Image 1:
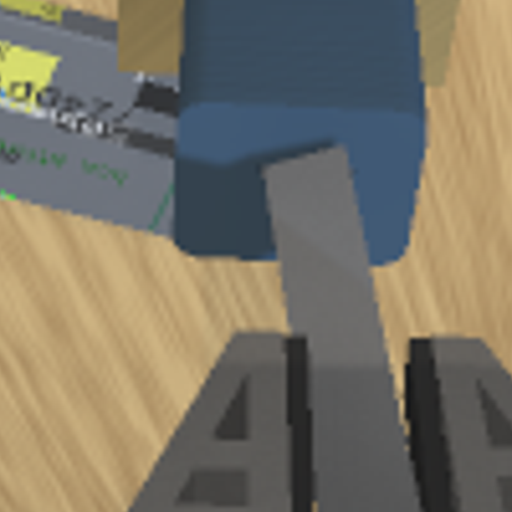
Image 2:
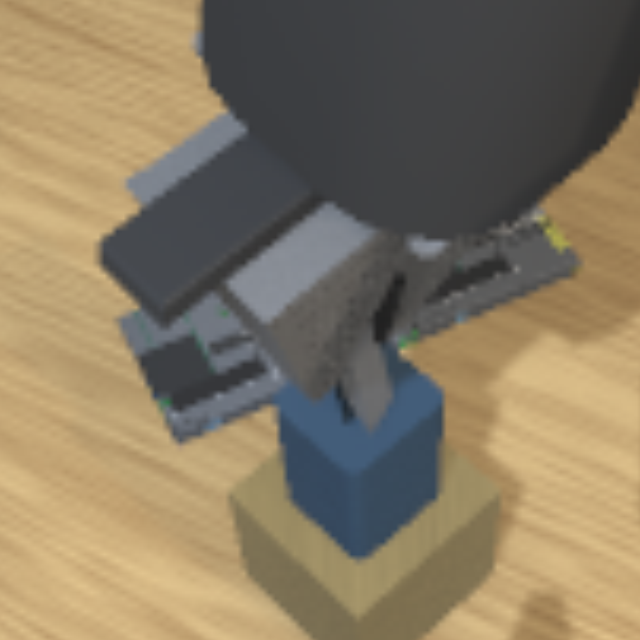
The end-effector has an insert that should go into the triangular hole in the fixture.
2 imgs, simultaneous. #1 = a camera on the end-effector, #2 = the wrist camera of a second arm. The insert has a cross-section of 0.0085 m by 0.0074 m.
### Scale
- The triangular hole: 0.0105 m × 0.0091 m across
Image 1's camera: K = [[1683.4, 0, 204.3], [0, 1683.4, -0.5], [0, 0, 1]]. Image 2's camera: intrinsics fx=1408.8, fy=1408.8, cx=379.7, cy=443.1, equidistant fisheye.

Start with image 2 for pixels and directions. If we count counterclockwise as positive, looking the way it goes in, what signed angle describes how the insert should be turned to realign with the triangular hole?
-19°

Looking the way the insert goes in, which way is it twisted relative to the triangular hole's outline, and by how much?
Counterclockwise, 19°

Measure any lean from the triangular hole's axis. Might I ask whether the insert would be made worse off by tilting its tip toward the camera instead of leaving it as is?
No

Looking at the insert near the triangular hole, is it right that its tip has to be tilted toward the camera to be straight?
Yes

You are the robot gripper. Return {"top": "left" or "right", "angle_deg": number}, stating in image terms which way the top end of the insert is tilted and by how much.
{"top": "left", "angle_deg": 6}

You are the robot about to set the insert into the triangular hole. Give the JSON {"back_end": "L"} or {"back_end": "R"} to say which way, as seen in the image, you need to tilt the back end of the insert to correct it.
{"back_end": "R"}

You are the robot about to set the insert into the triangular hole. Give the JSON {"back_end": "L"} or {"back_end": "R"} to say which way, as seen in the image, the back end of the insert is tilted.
{"back_end": "L"}

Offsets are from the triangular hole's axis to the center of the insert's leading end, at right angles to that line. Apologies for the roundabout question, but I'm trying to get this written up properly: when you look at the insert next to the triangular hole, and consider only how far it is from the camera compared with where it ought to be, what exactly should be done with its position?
Move it farther from the camera

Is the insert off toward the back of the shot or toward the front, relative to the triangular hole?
Toward the front

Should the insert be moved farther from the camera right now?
Yes

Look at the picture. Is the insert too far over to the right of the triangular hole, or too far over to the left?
right

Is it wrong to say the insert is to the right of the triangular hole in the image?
No
